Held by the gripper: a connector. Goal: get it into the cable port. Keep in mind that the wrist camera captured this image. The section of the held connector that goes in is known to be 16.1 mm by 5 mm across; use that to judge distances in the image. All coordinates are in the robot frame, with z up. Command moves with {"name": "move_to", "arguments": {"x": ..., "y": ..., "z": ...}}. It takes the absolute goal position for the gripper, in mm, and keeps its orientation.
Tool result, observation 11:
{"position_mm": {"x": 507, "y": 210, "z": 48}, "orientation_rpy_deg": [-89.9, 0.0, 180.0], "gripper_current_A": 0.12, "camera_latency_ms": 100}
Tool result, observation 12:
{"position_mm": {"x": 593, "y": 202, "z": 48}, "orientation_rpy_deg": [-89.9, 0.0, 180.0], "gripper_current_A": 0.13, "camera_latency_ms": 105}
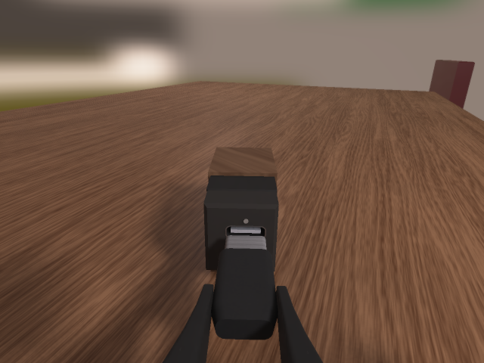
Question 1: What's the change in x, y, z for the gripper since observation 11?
{"x": 86, "y": -8, "z": 0}

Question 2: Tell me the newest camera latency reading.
105 ms

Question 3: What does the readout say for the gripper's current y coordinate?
202
